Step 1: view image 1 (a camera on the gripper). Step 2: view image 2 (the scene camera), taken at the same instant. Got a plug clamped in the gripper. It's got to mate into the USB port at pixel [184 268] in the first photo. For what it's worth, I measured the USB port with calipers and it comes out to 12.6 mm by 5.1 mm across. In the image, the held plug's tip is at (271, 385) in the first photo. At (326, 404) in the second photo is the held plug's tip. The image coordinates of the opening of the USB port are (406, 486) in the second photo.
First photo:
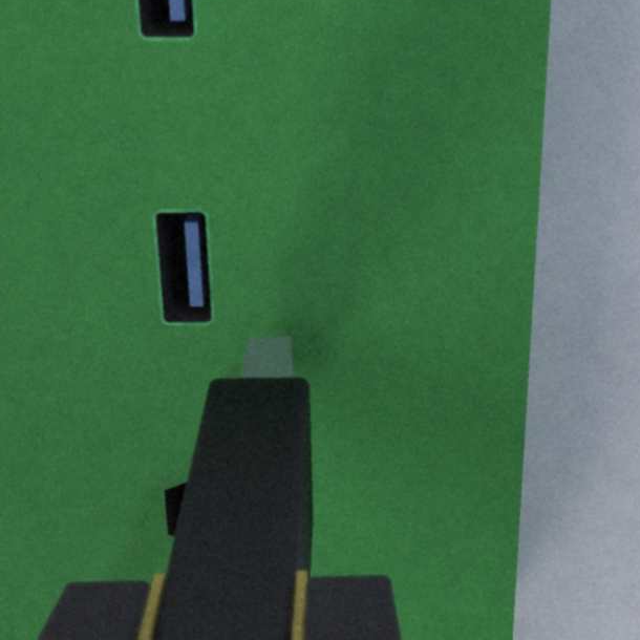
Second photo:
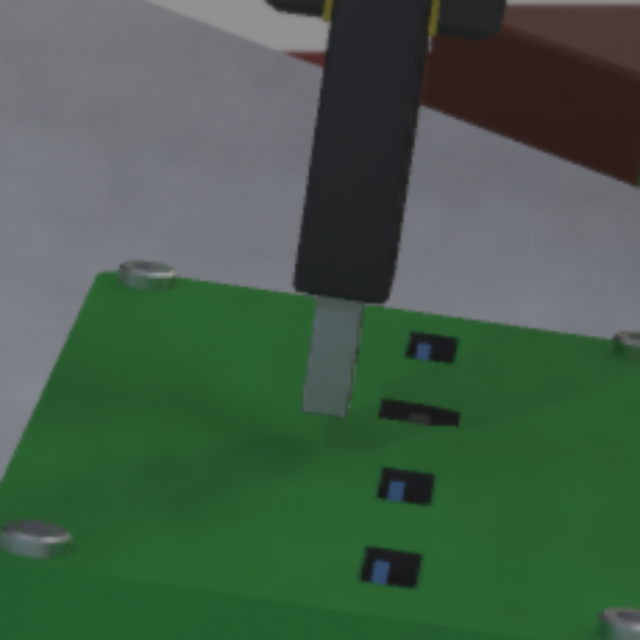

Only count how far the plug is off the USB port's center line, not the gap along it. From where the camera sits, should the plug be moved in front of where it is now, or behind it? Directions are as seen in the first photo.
in front

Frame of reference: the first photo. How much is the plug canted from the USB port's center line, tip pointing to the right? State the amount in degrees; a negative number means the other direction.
0

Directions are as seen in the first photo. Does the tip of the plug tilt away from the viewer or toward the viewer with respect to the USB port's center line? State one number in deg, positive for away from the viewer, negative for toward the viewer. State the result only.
-2

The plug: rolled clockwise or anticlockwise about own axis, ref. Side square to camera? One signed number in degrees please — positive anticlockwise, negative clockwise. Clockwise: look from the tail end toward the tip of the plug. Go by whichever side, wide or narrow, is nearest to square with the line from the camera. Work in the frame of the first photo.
8

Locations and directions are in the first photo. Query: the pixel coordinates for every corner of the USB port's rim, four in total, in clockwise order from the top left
(155, 212), (205, 211), (212, 322), (163, 322)

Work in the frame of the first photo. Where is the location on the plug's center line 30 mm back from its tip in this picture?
(246, 581)

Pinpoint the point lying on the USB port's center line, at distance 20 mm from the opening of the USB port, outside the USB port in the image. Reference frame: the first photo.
(152, 359)

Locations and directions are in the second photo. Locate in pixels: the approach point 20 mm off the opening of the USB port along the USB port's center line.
(435, 284)

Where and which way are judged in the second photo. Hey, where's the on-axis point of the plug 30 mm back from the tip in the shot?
(370, 101)

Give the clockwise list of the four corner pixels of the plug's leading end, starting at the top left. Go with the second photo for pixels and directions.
(306, 389), (352, 395), (346, 419), (299, 413)

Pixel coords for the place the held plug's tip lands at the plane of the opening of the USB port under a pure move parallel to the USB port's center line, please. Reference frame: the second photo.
(320, 444)

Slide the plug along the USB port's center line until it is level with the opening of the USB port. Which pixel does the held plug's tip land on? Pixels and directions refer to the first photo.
(274, 367)

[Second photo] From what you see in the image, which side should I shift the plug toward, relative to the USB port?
The right

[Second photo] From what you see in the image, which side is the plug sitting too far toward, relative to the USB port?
The left

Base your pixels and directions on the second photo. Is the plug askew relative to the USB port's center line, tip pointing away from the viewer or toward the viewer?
Toward

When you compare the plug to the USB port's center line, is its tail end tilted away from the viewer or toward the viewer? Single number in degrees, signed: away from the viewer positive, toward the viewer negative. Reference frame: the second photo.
2
